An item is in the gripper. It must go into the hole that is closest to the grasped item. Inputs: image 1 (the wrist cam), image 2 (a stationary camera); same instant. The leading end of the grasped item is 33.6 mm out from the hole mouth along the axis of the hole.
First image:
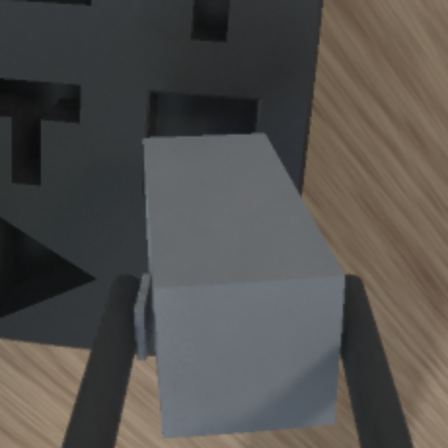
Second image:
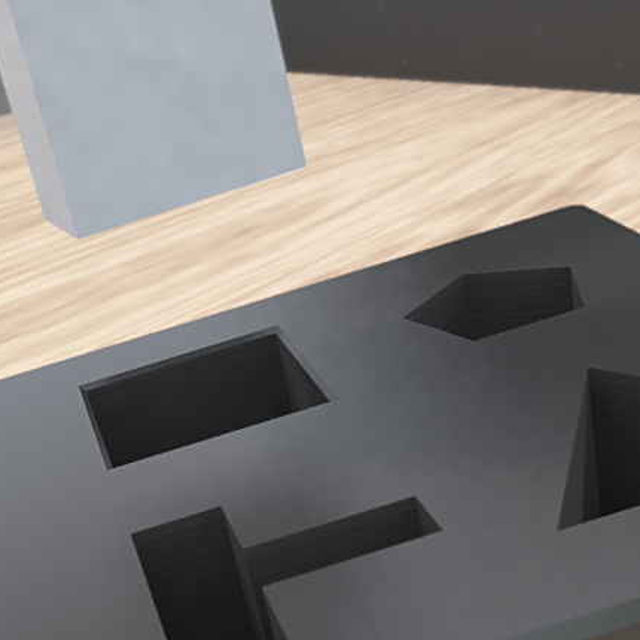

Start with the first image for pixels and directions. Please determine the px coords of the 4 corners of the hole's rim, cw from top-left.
(150, 92), (258, 101), (249, 202), (144, 193)

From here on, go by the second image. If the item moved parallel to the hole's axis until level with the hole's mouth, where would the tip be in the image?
(212, 380)

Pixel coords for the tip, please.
(166, 194)

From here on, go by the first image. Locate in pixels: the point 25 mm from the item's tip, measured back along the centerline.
(213, 225)

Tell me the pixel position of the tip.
(205, 192)

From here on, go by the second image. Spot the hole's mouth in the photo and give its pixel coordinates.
(199, 392)

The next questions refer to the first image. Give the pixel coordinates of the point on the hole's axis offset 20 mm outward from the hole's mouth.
(197, 167)

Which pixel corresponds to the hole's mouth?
(200, 148)

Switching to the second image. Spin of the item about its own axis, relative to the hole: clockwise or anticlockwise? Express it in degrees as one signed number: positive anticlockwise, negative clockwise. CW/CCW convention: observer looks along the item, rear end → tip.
+5

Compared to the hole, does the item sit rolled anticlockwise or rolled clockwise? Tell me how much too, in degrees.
anticlockwise, 5°

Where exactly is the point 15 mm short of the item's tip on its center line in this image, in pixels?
(141, 101)

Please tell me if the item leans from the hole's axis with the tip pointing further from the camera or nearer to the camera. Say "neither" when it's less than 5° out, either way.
nearer

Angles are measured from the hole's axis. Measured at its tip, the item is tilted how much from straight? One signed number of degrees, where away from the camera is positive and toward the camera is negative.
-8°

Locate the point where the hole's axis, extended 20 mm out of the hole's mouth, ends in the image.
(172, 284)

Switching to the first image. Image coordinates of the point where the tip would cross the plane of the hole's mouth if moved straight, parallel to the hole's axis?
(209, 157)

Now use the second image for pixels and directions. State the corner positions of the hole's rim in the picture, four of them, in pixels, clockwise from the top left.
(84, 386), (274, 327), (331, 398), (112, 466)

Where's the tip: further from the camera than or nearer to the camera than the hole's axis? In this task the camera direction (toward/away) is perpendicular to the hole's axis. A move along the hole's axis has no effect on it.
further

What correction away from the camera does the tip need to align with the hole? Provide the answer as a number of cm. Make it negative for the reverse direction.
-0.35

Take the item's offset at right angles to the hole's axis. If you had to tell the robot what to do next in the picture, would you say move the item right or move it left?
I'd say move it left.

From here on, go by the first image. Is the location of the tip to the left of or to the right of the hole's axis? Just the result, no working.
right

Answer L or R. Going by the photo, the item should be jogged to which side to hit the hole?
L
